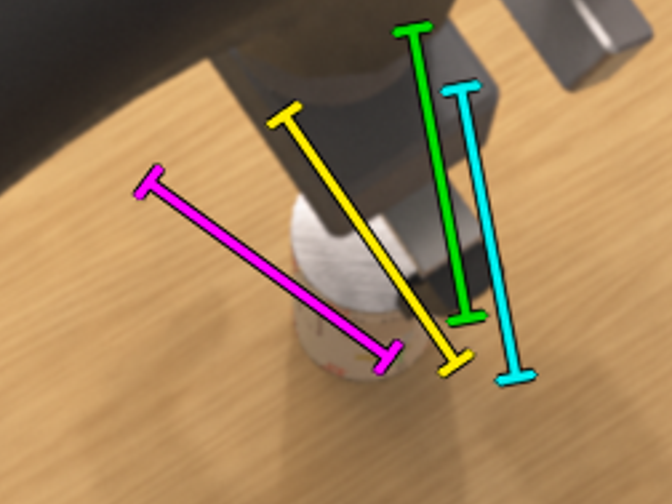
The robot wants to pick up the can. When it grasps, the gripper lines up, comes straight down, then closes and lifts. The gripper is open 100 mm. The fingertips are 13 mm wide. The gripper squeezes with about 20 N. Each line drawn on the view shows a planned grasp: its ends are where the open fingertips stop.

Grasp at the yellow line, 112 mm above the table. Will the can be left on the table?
No.
